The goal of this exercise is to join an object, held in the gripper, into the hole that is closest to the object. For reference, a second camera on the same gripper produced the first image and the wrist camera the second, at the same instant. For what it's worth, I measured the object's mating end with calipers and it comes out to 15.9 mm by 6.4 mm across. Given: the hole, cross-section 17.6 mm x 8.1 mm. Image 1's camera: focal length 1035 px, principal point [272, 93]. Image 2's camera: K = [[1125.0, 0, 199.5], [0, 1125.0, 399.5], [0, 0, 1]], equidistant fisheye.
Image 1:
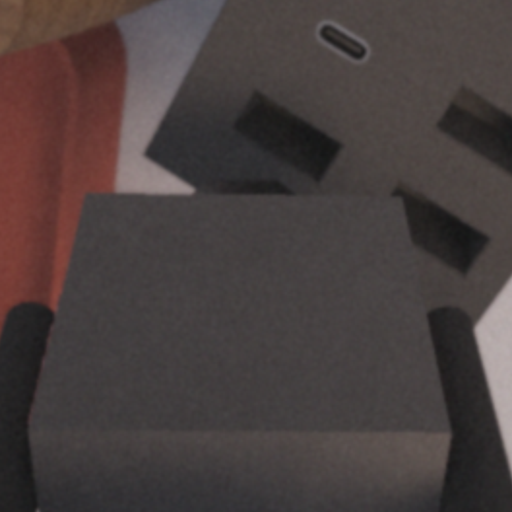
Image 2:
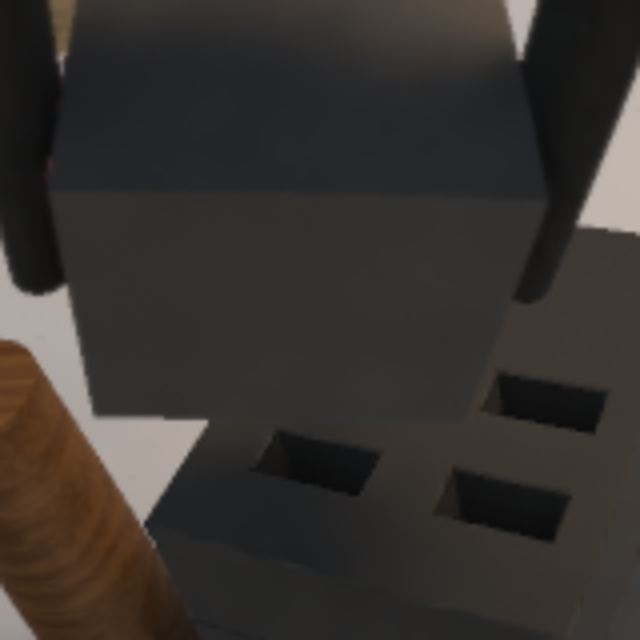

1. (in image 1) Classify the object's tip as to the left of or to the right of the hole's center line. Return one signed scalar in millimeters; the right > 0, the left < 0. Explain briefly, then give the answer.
Tip at [244, 191], hole at [286, 136]
Gap along the axis ≈ 17.9 mm
Pushed straight in, it lands at [272, 156]
Its miss has a component of 13.2 px to the left
Scale that way ≈ 5.64 px/mm
Offset = 13.2 / 5.64 = 2.3 mm
Answer: -2.3
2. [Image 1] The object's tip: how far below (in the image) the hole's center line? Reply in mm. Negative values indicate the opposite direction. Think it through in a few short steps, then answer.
Tip at [244, 191], hole at [286, 136]
Gap along the axis ≈ 17.9 mm
Pushed straight in, it lands at [272, 156]
Its miss has a component of 20.9 px toward the bottom of the picture
Scale that way ≈ 5.56 px/mm
Offset = 20.9 / 5.56 = 3.8 mm
Answer: +3.8
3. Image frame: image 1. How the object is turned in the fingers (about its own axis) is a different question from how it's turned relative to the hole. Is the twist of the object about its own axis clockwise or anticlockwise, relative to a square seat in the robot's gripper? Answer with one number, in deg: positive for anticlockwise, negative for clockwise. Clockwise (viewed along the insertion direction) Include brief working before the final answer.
Across its tip, its midline runs from [210, 190] to [277, 191]
Square in the fingers, that would run from [210, 190] to [277, 191]
So it's rolled about 0°
Answer: 0
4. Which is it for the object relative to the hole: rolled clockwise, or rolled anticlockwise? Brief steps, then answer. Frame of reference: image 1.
Across its tip, its midline runs from [210, 190] to [277, 191]
Matched to the hole, that would run from [213, 178] to [274, 203]
So it's rolled about 26° anticlockwise
Answer: anticlockwise
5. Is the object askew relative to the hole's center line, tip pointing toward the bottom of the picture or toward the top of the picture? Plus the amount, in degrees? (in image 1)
15° up
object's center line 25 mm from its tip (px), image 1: [242, 298]
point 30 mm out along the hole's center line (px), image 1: [235, 196]
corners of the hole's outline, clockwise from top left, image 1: [254, 90], [341, 145], [318, 183], [232, 128]
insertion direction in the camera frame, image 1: [0.25, -0.24, 0.94]
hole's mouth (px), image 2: [315, 460]
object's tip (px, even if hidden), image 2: [272, 400]
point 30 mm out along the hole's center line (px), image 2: [266, 313]
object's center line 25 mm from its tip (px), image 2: [280, 296]
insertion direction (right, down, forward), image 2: [0.28, 0.67, 0.69]
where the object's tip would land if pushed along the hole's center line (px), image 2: [301, 482]
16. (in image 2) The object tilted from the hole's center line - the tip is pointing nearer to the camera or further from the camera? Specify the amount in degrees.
18° further
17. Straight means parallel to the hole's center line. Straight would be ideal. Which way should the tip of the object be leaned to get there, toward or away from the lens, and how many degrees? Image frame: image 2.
Toward the lens, 18°
